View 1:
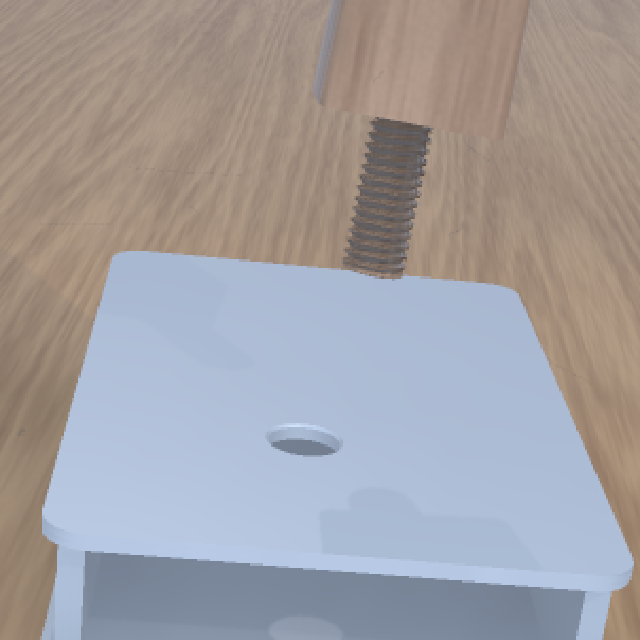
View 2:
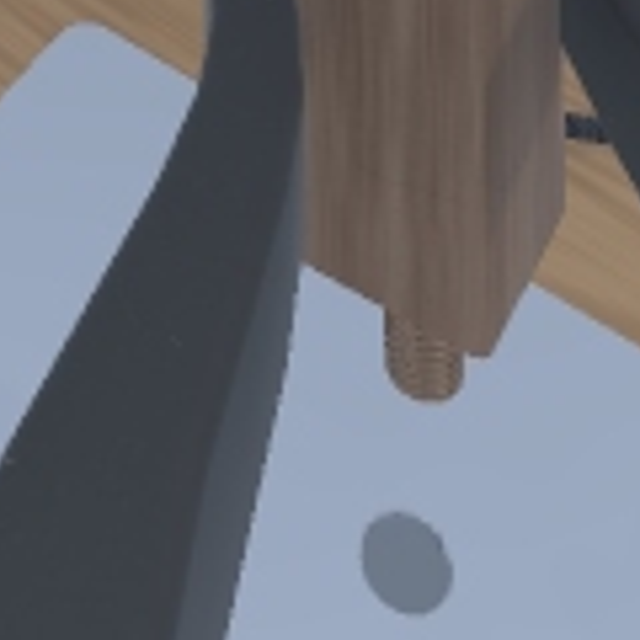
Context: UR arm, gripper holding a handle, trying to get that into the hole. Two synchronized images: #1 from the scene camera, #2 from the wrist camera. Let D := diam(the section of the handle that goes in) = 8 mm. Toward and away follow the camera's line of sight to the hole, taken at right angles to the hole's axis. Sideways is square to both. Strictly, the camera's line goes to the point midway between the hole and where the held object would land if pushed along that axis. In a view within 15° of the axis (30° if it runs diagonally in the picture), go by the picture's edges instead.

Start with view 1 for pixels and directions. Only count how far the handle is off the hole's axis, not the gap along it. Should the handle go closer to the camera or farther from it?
Closer

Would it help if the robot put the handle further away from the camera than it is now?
No

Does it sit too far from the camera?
Yes.

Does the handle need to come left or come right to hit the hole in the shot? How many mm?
Left, 5.9 mm

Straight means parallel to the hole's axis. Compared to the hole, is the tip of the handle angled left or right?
Left.

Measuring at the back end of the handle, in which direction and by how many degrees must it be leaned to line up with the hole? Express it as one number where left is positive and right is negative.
+4.5°

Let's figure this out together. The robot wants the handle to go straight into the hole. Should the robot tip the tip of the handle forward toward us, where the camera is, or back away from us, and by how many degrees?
Back away from us, 7.3 degrees.
